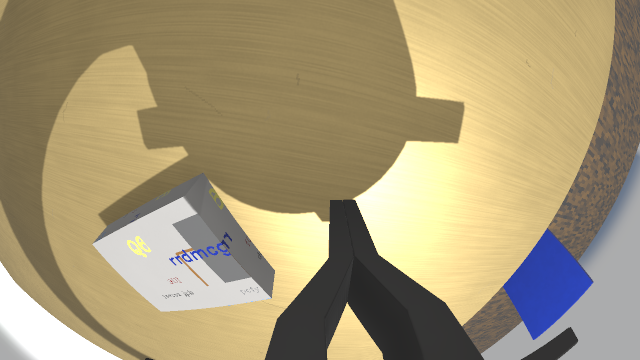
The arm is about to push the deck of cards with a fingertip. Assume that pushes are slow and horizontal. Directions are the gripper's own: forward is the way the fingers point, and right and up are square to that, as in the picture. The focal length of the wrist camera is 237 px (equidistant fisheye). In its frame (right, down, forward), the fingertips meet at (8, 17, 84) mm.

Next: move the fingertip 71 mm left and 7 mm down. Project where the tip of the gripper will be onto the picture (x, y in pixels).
(170, 236)

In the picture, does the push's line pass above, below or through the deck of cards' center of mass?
Above it

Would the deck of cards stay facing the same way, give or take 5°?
No
